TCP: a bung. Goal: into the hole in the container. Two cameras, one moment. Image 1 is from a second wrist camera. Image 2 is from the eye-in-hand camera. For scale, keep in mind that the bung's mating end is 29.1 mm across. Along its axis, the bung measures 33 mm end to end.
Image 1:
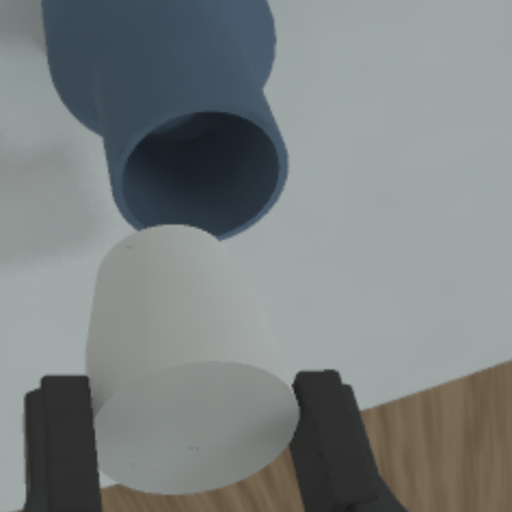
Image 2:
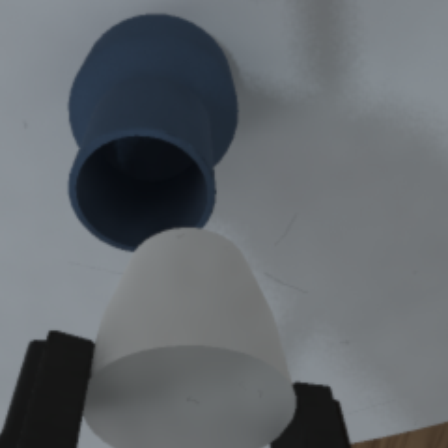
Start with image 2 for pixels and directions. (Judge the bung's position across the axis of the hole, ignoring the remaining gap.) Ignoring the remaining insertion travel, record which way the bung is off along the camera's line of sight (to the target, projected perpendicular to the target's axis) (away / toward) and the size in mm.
Away, 2 mm
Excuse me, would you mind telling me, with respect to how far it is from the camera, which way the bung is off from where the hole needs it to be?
Too far from the camera
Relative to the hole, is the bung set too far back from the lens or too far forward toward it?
Too far back from the lens, 2 mm.
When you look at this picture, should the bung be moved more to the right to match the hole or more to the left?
left
